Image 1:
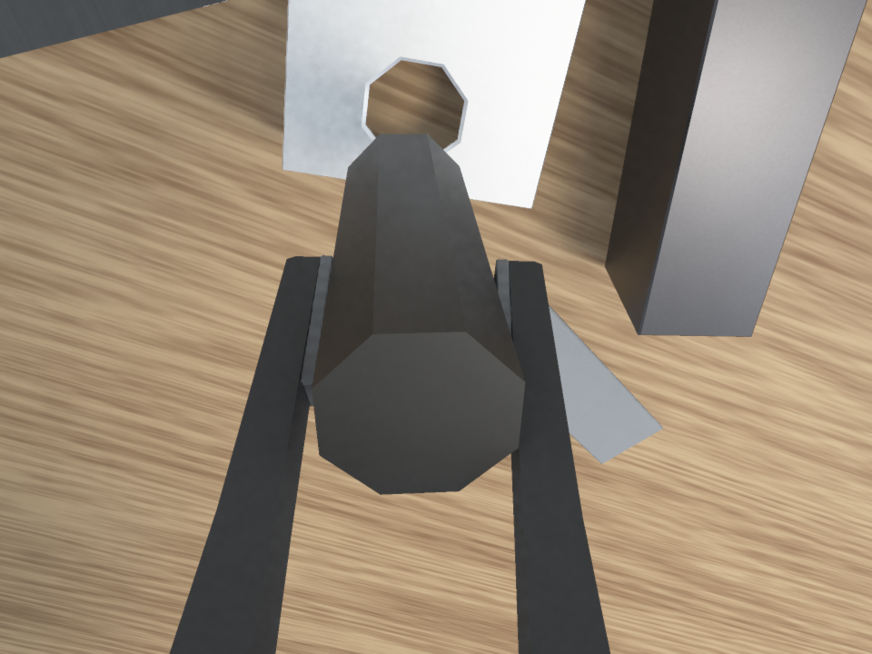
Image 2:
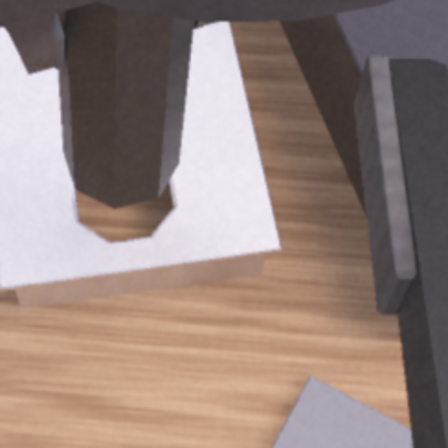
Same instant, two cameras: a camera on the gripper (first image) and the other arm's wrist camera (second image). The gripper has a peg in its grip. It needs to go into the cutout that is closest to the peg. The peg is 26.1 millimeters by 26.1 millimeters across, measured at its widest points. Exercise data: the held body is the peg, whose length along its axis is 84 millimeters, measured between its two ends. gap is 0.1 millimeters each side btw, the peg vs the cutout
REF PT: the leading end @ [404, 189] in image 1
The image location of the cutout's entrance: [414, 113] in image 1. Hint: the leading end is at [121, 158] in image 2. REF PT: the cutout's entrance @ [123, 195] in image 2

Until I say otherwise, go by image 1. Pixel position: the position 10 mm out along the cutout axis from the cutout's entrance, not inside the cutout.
[413, 123]
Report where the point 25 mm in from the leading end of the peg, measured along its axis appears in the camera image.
[407, 231]
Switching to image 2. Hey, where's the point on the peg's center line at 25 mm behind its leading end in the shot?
[122, 98]
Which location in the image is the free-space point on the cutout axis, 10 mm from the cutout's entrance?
[121, 177]
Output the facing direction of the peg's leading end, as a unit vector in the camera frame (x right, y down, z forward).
[-0.02, 0.52, 0.85]
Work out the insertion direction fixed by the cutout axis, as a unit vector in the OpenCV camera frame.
[0.03, 0.50, 0.87]
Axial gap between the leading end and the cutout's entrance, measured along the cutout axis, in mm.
35.2 mm
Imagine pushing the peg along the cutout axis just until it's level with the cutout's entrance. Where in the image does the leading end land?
[127, 223]
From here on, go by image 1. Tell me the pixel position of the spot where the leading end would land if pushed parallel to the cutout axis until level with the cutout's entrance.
[409, 144]
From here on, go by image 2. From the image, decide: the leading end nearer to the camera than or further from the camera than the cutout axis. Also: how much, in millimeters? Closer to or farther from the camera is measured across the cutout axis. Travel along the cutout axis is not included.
8.7 mm nearer
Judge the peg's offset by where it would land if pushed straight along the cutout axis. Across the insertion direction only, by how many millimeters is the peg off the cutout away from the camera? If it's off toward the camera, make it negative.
-8.7 mm
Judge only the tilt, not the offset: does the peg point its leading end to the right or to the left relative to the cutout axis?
Left
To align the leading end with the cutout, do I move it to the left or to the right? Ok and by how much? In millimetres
0.3 mm left
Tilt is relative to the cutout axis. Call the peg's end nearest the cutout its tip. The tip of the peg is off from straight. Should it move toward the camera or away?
away
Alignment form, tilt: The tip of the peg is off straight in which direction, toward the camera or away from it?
The tip is off straight by 2° toward the camera.
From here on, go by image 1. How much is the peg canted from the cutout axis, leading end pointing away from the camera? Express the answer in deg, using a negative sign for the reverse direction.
1
